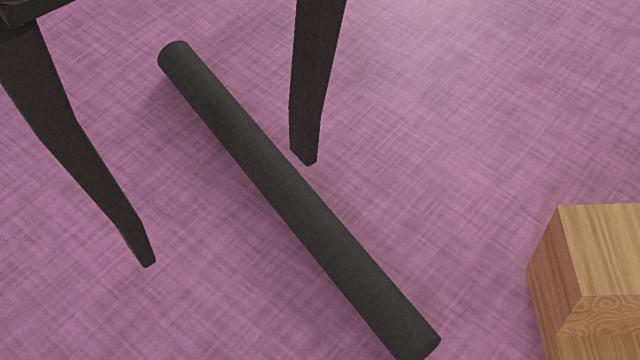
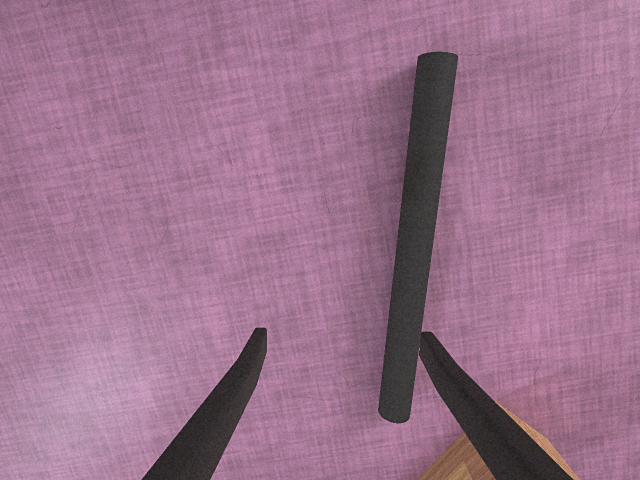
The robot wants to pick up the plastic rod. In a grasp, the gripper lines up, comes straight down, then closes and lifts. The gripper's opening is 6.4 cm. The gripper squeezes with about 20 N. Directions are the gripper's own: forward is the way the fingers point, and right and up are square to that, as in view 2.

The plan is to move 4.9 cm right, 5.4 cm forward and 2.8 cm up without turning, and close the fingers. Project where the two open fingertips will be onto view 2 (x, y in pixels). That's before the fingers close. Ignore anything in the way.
(370, 247) and (487, 250)

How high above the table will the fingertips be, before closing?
0.9 cm

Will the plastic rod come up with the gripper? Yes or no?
Yes
